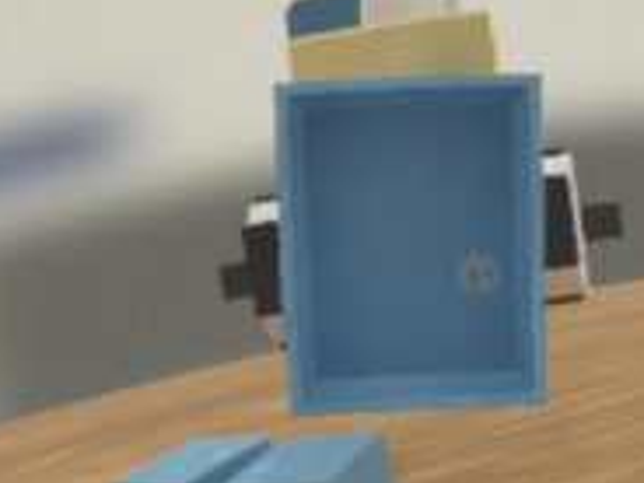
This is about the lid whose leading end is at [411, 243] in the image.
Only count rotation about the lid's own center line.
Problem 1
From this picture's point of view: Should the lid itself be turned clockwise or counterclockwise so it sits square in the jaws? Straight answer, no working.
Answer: Counterclockwise
